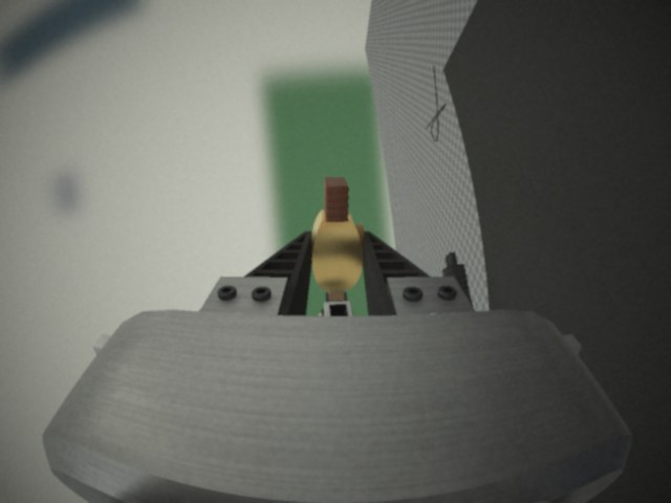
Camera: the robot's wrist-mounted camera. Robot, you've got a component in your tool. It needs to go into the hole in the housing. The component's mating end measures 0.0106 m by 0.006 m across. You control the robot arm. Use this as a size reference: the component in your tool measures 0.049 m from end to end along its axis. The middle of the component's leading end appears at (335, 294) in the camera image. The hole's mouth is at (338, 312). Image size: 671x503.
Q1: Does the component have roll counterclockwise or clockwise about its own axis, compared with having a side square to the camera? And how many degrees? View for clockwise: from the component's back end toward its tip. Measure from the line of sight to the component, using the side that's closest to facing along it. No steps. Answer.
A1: 4 degrees counterclockwise
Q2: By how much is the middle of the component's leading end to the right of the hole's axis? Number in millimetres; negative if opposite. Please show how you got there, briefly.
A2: Tip at (335, 294), hole at (338, 312)
Gap along the axis ≈ 8.9 mm
Pushed straight in, it lands at (335, 310)
Its miss has a component of 3.1 px left
Scale that way ≈ 2.24 px/mm
Offset = 3.1 / 2.24 = 1.4 mm
So: -1.4
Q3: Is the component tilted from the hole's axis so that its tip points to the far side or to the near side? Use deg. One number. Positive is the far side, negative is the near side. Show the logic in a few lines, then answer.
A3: If it were straight, the component would be seen about 56° from end-on
It's seen about 56° from end-on
Its back end leans 56 - 56 = 0°
So: 0
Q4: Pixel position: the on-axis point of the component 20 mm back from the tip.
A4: (335, 253)
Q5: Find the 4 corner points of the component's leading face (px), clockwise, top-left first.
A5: (328, 288), (341, 287), (343, 300), (330, 301)
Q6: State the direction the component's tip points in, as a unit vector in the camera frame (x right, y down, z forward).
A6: [0.00, 0.91, 0.42]
